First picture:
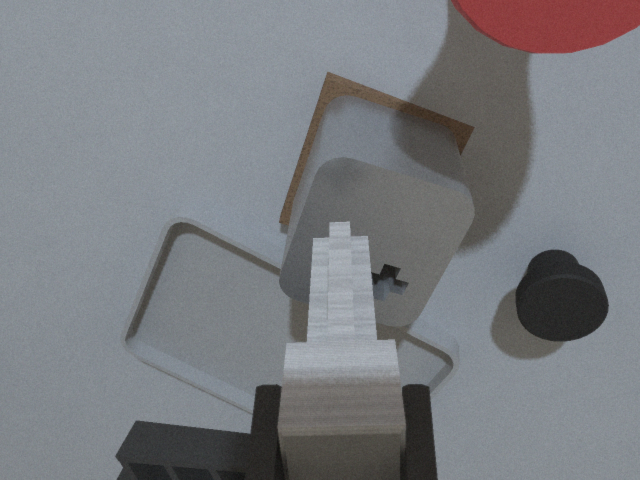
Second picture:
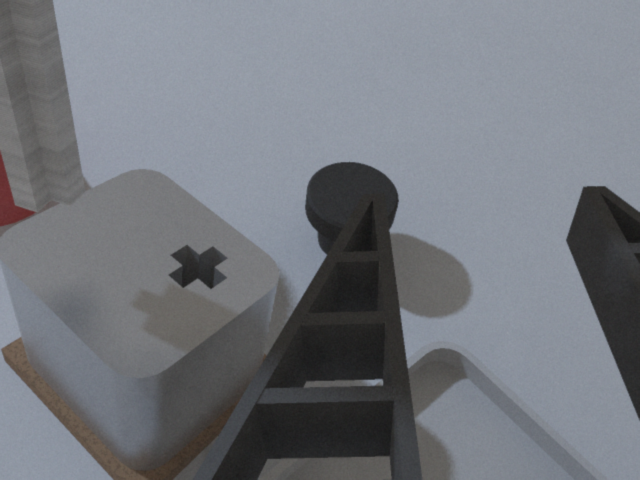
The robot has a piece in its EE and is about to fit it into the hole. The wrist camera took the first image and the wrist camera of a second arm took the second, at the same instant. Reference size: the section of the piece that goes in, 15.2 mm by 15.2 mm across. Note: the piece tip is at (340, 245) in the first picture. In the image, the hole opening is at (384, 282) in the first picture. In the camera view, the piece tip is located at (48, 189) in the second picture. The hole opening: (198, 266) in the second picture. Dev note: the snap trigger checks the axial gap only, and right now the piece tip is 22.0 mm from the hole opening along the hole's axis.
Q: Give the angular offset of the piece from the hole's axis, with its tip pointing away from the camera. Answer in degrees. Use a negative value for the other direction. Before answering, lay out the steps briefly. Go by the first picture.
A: If it were straight, the piece would be seen about 36° from end-on
It's seen about 32° from end-on
Its rear end leans 36 - 32 = 4° toward the camera, so its tip points away from the camera
Answer: 4
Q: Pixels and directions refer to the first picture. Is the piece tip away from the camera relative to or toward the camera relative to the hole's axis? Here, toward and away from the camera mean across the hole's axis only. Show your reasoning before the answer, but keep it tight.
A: The first picture: tip at (340, 245), hole at (384, 282)
The second picture: tip at (48, 189), hole at (198, 266)
Let g be the gap along the axis, d the offset away from the first picture's camera, and s the offset to the right in the first picture
s ≈ -13.3 mm
In the first picture it looks -10.8 mm out along the axis: 0.64 g + 0.77 d + 0.04 s = -10.8
In the second picture it looks 15.8 mm out along the axis: 0.66 g - 0.33 d + 0.67 s = 15.8
Solving: g = 21.7 mm, d = -31.4 mm
Answer: toward
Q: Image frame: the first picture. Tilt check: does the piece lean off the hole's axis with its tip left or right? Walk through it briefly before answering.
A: Tip at (340, 245)
50 mm back along its center line: (342, 370)
If it were straight, that would be at (333, 383)
The difference has a component of 9.7 px right
At about 4.72 px/mm, that's 9.7 / 4.72 = 2.1 mm
Its rear end leans asin(2.1 / 50) = 2° that way, so its tip points left
Answer: left
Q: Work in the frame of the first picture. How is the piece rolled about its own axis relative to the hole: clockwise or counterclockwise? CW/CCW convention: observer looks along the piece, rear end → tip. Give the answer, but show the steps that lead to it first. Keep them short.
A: Across its tip, its midline runs from (313, 246) to (368, 244)
Matched to the hole, that would run from (315, 238) to (366, 252)
So it's rolled about 21° counterclockwise
Answer: counterclockwise
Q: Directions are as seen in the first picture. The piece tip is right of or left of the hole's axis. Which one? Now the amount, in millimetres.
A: left, 13.3 mm
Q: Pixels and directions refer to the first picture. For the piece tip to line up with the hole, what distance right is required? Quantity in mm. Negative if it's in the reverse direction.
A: 13.3
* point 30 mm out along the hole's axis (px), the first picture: (387, 346)
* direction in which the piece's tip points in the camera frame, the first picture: [0.02, -0.52, 0.86]
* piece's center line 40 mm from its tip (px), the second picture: (10, 15)
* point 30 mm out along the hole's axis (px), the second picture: (203, 178)
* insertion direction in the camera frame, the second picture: [-0.17, 0.69, 0.70]
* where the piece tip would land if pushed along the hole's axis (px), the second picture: (60, 255)
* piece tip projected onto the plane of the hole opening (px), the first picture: (343, 204)
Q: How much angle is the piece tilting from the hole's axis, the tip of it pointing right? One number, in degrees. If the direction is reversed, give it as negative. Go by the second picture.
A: 2
